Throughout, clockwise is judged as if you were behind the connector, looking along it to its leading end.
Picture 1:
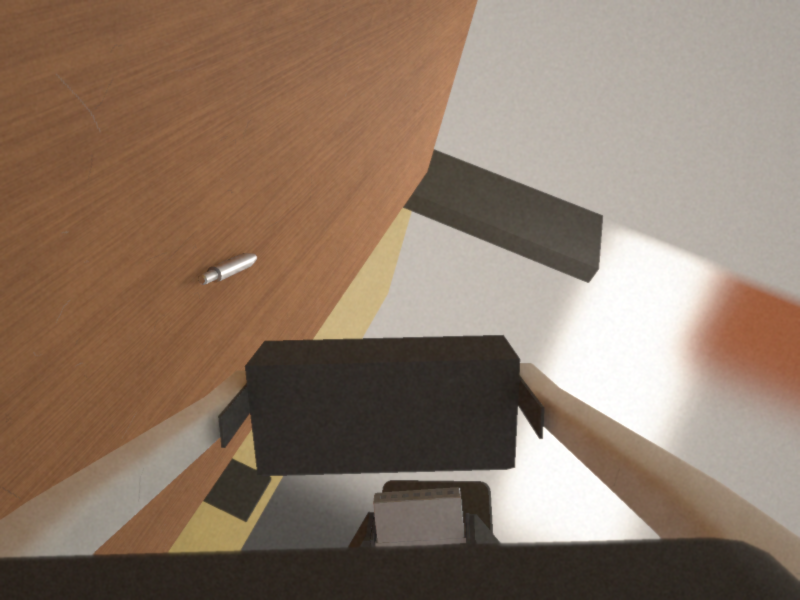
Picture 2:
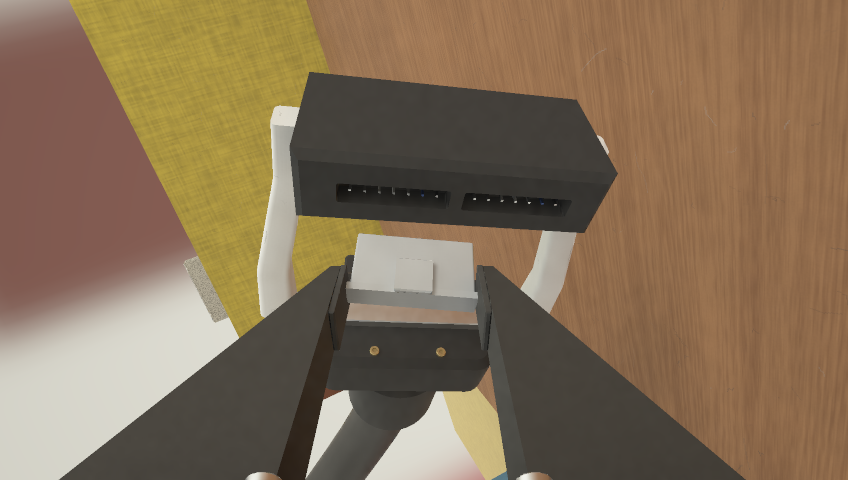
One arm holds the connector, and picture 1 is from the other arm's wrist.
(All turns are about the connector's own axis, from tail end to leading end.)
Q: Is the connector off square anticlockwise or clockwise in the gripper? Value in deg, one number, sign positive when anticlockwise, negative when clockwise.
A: -5.1

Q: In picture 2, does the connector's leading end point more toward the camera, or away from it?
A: away
